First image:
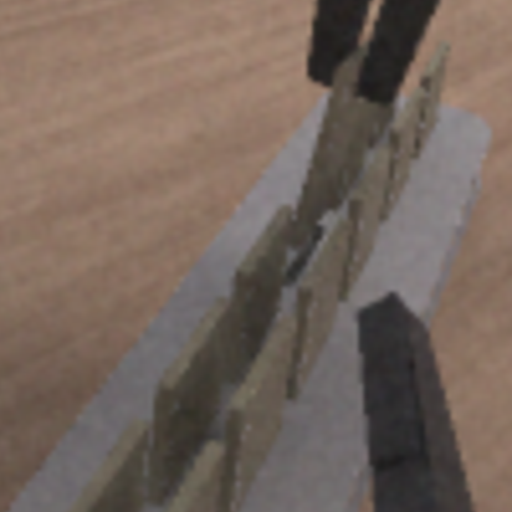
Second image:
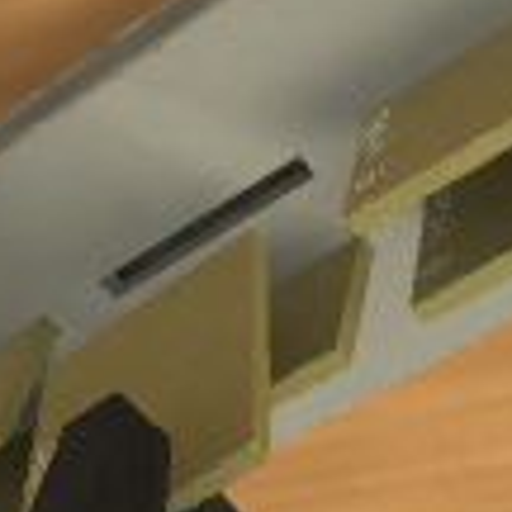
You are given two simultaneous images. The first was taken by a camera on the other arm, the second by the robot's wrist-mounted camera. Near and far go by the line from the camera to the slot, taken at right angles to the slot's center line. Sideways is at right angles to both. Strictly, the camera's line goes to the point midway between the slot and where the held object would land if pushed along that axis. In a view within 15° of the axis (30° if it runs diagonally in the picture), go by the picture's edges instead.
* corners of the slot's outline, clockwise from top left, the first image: x=315, y=224, x=328, y=227, x=292, y=288, x=278, y=284
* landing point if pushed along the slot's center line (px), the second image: x=173, y=259
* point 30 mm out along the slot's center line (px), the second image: x=133, y=413
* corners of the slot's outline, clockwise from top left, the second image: x=98, y=281, x=299, y=155, x=316, y=176, x=115, y=299
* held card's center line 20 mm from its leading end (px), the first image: x=340, y=119
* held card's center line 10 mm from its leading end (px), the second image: x=149, y=366
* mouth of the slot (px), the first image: x=304, y=255

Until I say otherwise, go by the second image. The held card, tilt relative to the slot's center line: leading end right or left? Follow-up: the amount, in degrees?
9 degrees left

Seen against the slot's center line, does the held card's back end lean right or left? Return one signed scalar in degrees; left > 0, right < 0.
-9
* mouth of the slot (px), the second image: x=204, y=230
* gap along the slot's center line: 8.3 mm
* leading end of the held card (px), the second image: x=155, y=305
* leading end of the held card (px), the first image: x=308, y=226

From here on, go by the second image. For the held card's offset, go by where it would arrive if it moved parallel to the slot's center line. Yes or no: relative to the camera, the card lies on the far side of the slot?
Yes

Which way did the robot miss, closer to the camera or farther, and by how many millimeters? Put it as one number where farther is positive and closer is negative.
+4.3 mm
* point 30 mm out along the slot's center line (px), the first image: x=328, y=101
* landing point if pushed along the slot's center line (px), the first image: x=302, y=267
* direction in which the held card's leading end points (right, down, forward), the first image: [-0.26, 0.93, 0.25]

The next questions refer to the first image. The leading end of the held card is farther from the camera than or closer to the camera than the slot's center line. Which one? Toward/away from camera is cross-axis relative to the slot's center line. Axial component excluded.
closer

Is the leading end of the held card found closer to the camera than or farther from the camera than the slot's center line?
closer
